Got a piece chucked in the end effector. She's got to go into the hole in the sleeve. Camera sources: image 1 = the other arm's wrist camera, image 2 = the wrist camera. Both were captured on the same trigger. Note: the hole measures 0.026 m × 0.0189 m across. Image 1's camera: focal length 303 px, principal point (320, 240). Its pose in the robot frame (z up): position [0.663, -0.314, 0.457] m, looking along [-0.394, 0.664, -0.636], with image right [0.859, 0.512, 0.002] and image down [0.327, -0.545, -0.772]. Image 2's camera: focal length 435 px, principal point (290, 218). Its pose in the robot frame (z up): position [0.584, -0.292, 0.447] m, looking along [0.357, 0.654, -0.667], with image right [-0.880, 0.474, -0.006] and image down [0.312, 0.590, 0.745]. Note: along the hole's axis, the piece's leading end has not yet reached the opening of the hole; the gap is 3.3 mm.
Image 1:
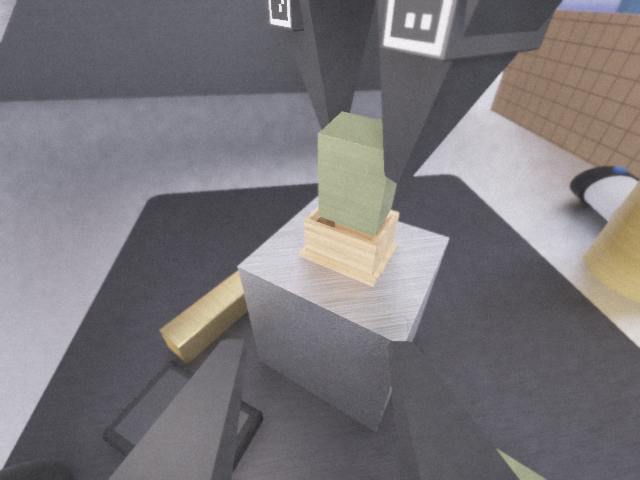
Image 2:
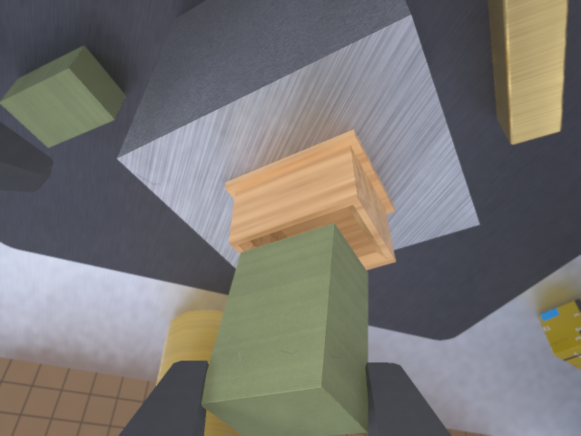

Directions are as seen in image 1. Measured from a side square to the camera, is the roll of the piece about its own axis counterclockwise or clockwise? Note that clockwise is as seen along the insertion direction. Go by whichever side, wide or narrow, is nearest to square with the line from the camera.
Clockwise
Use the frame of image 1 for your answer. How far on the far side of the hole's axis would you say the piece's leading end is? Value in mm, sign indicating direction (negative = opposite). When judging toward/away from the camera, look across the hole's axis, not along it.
-2
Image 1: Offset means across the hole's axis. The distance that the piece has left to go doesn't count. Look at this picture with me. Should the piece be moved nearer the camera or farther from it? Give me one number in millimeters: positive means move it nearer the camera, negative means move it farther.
-2 mm
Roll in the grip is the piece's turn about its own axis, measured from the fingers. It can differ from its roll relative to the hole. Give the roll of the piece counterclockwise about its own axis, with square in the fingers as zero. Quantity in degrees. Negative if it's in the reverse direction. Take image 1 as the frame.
31
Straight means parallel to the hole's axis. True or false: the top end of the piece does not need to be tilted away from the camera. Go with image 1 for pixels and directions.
False
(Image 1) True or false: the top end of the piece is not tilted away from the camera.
True
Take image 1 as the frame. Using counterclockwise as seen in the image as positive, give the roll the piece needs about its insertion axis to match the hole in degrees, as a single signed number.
-2
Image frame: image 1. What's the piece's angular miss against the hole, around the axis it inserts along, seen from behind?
2 degrees counterclockwise
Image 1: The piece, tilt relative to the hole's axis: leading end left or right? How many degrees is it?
1° left
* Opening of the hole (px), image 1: (352, 216)
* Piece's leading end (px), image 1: (355, 213)
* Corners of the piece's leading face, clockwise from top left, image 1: (337, 192), (390, 209), (375, 237), (318, 216)
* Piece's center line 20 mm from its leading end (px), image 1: (359, 173)
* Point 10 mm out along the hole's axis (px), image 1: (354, 196)
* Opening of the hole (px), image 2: (314, 252)
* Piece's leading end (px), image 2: (304, 261)
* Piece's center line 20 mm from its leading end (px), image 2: (293, 335)
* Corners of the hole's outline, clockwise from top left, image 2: (248, 247), (348, 213), (377, 258), (286, 285)
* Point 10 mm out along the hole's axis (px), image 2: (315, 287)
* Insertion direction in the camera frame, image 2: [0.01, -0.74, 0.67]
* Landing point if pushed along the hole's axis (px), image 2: (303, 250)
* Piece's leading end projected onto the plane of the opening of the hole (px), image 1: (354, 219)
